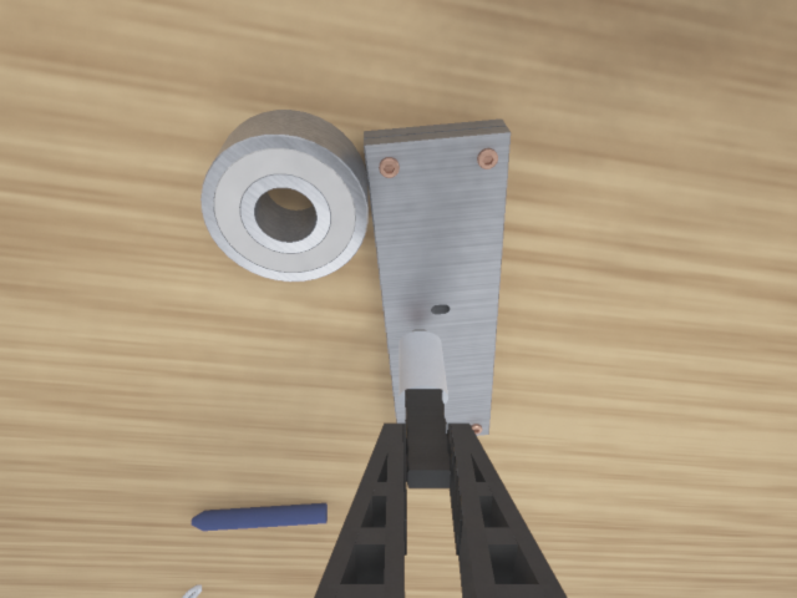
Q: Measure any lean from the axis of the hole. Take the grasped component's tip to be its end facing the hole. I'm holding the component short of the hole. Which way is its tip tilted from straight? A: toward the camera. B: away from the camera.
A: B
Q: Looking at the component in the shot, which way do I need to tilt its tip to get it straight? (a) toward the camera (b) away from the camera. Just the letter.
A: a
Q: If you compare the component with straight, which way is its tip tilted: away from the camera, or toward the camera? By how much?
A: Away from the camera, 8.9 degrees
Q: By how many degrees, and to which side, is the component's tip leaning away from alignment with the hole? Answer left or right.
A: 1.7 degrees, right
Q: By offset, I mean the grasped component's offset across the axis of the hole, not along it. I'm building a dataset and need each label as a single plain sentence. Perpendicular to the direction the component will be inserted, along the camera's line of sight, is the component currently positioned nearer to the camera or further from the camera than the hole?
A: It is positioned further from the camera.
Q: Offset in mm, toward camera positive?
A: -5.6 mm
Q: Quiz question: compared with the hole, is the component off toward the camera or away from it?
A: Away from it
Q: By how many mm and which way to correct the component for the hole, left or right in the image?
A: 7.4 mm right
